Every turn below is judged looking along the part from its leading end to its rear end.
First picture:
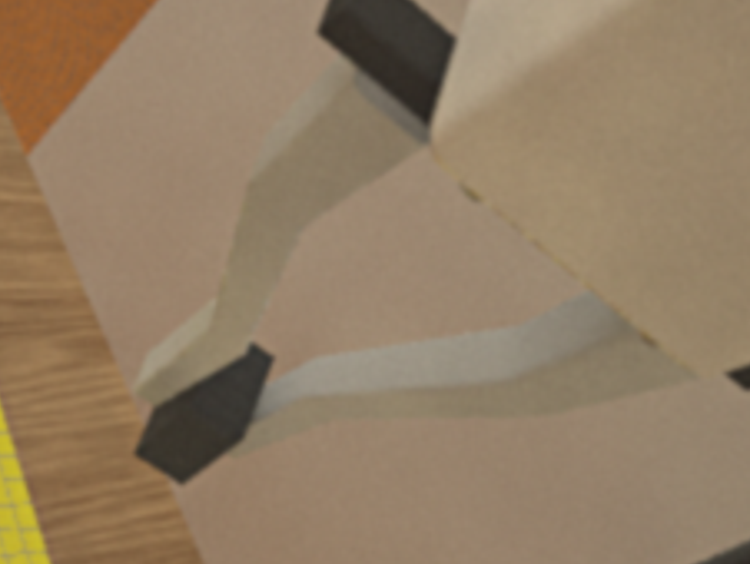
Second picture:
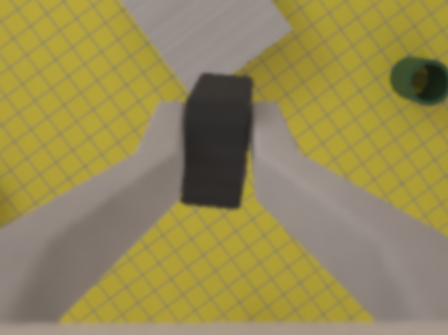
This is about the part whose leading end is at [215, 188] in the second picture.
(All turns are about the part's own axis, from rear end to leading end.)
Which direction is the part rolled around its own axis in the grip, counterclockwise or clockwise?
Counterclockwise
